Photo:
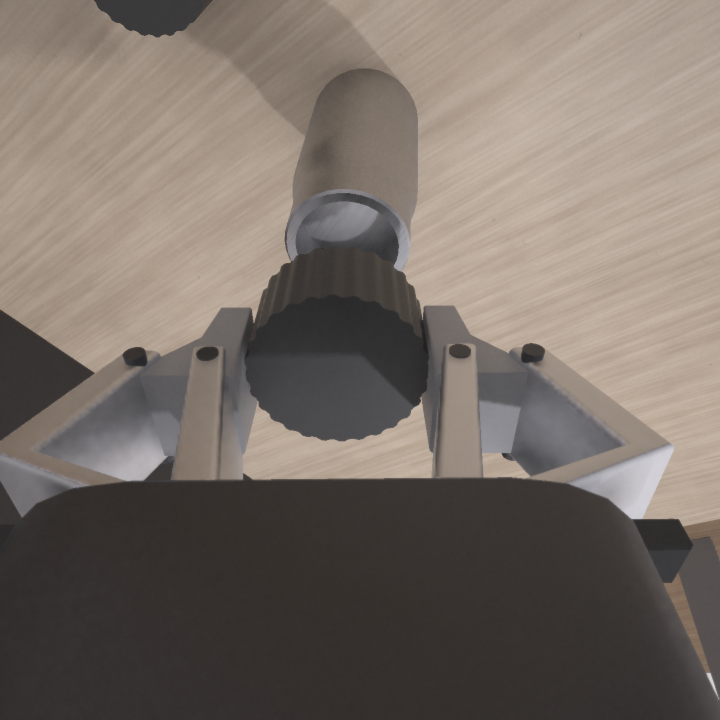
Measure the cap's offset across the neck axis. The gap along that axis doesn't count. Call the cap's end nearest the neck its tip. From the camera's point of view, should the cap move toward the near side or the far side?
Toward the near side.

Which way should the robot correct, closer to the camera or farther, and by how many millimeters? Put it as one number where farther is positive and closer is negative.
-2.2 mm

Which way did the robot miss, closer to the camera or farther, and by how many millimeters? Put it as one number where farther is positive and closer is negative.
+2.2 mm

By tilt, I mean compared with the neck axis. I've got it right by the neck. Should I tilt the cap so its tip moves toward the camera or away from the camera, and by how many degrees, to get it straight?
Tip toward the camera, 11°

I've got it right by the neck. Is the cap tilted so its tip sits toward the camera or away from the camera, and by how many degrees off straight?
Tip away from the camera, 11°

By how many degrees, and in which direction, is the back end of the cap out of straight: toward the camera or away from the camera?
11°, toward the camera

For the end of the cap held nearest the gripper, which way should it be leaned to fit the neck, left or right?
left

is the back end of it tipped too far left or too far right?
right

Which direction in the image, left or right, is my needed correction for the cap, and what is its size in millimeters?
Left, 1.0 mm
